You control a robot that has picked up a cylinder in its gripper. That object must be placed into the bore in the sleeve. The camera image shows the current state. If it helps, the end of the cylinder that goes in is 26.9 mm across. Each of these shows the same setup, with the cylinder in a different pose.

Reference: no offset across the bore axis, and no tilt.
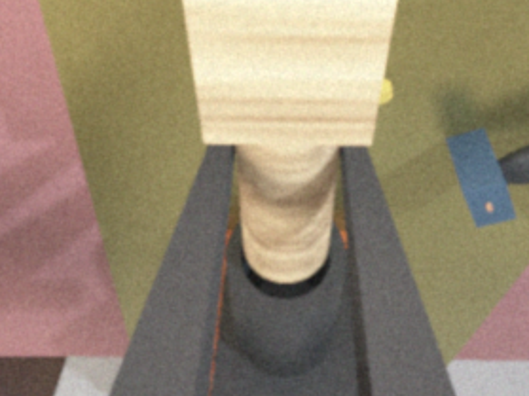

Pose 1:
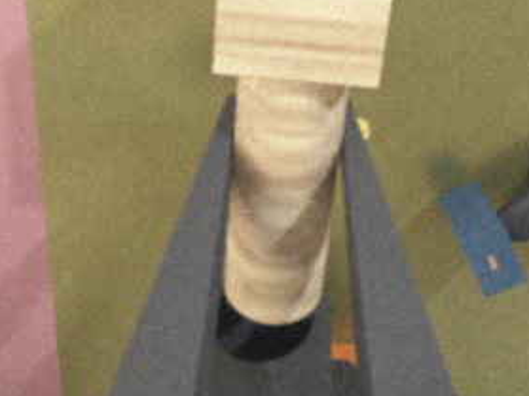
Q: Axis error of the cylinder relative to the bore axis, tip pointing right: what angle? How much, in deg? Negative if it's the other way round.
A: -6.6

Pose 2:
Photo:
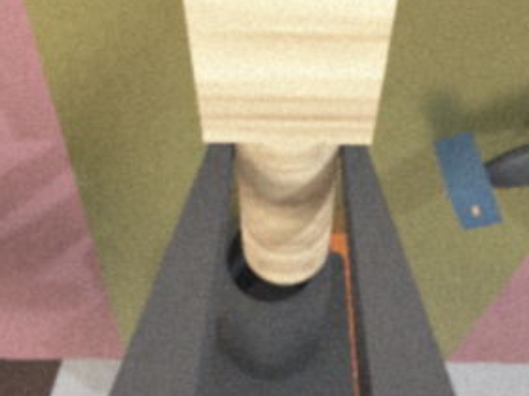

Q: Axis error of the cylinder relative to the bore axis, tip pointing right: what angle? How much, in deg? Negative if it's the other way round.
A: 0.0

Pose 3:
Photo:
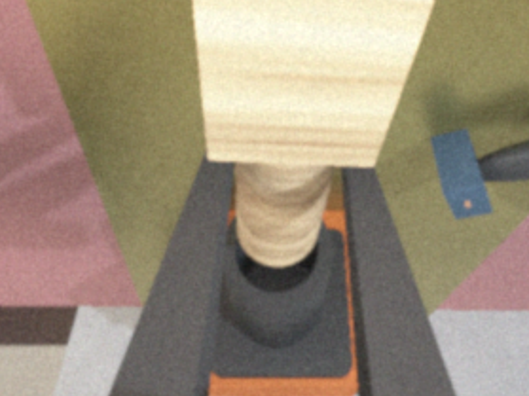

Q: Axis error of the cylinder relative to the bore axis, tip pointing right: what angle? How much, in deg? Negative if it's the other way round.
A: -3.2

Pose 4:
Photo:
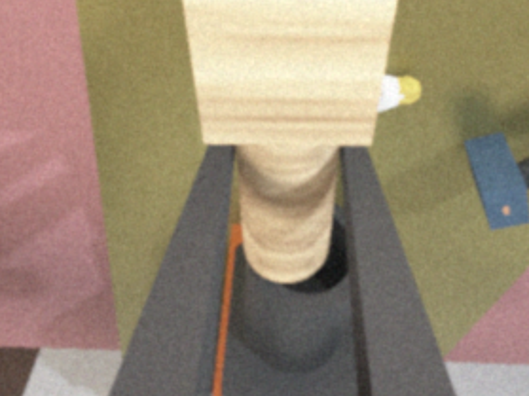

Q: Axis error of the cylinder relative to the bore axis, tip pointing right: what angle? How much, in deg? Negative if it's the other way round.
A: 3.8

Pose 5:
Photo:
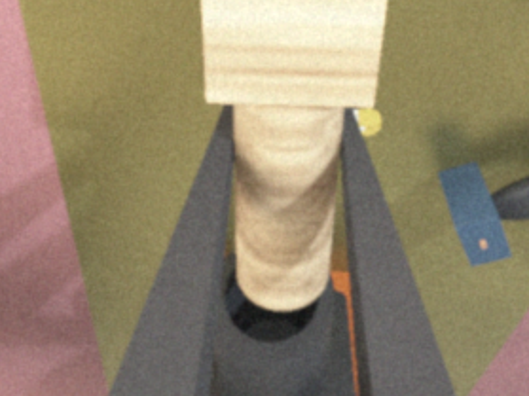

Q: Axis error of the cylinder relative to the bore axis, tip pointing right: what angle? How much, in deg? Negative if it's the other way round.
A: -0.9

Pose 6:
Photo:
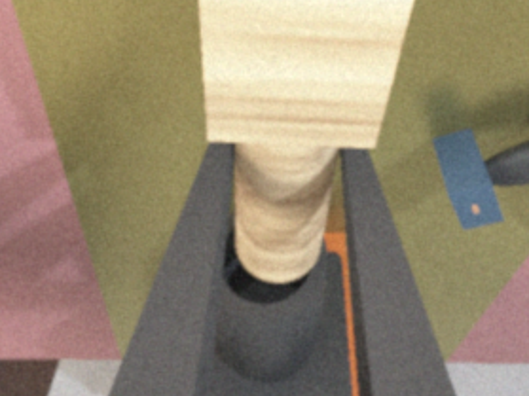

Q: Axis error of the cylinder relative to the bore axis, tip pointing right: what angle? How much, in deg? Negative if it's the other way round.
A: -2.8

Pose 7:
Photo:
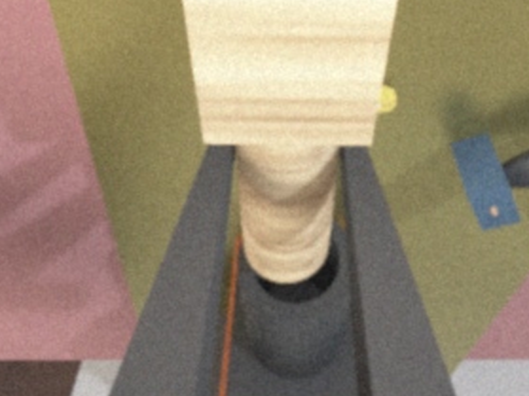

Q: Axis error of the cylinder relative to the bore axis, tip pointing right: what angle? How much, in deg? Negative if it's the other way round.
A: -1.3
